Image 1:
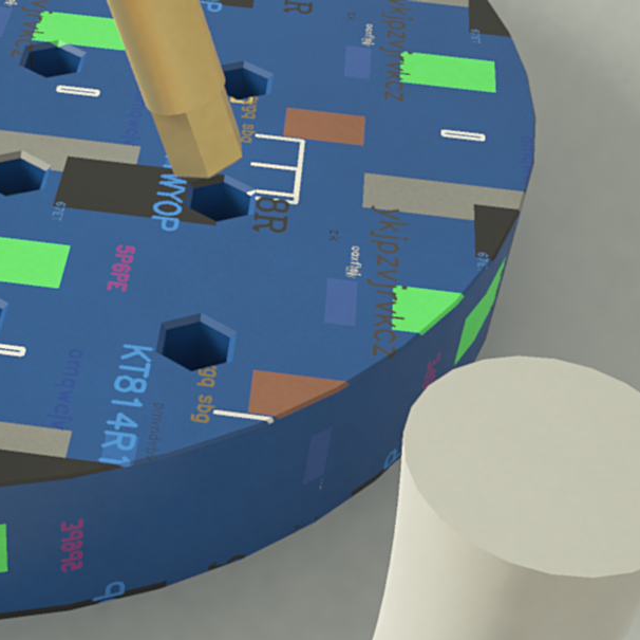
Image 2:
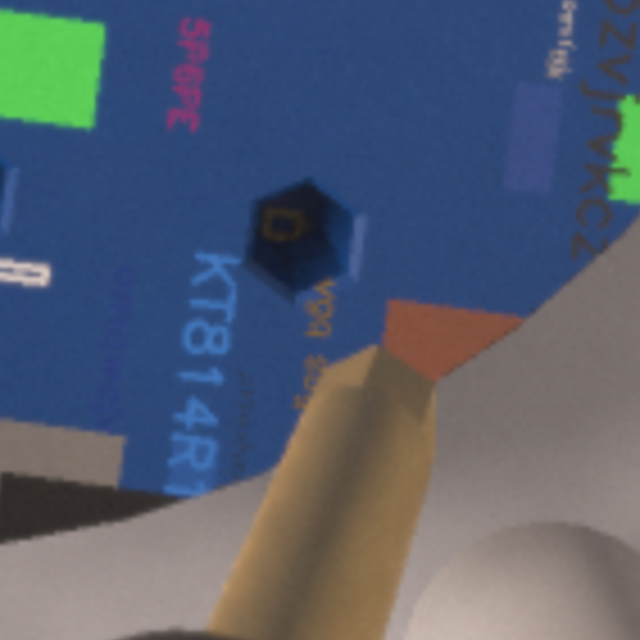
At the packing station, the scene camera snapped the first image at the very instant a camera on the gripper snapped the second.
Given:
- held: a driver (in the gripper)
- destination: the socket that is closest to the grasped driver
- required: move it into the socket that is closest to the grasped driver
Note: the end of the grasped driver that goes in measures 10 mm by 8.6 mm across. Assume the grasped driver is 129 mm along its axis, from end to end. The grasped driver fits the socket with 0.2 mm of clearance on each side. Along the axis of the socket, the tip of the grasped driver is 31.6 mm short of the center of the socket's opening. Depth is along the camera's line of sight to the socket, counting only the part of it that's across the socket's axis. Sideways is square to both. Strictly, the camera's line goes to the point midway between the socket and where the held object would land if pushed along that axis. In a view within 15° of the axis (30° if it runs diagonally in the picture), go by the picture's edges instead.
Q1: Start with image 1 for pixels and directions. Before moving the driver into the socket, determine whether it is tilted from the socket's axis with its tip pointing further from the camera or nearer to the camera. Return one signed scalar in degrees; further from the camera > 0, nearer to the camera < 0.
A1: -2
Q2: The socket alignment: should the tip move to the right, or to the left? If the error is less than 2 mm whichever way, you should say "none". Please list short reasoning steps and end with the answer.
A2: Tip at (209, 159), socket at (196, 341)
Gap along the axis ≈ 31.6 mm
Pushed straight in, it lands at (192, 346)
Its miss has a component of 3.3 px to the left
Scale that way ≈ 7.18 px/mm
Offset = 3.3 / 7.18 = 0.5 mm
Final answer: none
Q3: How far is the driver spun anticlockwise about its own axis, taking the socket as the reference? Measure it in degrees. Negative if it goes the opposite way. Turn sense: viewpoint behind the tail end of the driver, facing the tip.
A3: 8
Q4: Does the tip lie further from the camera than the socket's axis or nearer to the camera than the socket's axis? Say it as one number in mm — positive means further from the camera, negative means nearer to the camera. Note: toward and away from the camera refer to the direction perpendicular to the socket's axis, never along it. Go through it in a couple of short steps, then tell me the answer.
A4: Image 1: tip at (209, 159), socket at (196, 341)
Image 2: tip at (380, 406), socket at (305, 241)
Let g be the gap along the axis, d the offset away from image 1's camera, and s the offset to the right in image 1
s ≈ -0.5 mm
In image 1 it looks 22.6 mm out along the axis: 0.74 g + 0.67 d = 22.6
In image 2 it looks 13.1 mm out along the axis: 0.39 g - 0.77 d + 0.5 s = 13.1
Solving: g = 31.7 mm, d = -1.3 mm
Final answer: -1.3
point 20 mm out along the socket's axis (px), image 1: (206, 228)
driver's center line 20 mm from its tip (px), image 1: (159, 17)
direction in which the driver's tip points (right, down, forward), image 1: [0.31, 0.71, 0.63]
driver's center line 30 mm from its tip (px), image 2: (320, 568)
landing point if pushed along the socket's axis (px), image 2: (299, 252)
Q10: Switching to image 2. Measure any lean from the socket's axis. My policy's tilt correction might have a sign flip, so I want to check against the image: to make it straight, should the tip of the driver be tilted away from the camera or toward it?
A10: The tip should be tilted toward the camera.
